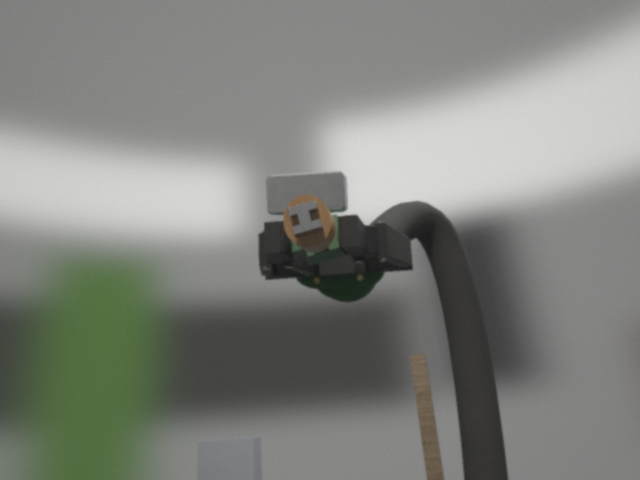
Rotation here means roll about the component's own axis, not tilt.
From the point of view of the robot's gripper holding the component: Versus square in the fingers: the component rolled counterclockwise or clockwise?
clockwise
